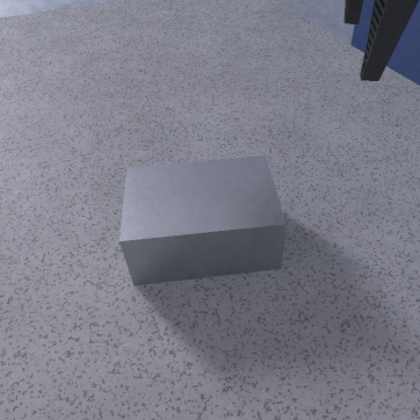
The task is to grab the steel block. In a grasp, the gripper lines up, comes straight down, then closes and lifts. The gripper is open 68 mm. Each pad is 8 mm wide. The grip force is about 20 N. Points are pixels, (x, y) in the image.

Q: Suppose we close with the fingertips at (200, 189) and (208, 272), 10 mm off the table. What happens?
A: It's held firmly, and lifts cleanly.
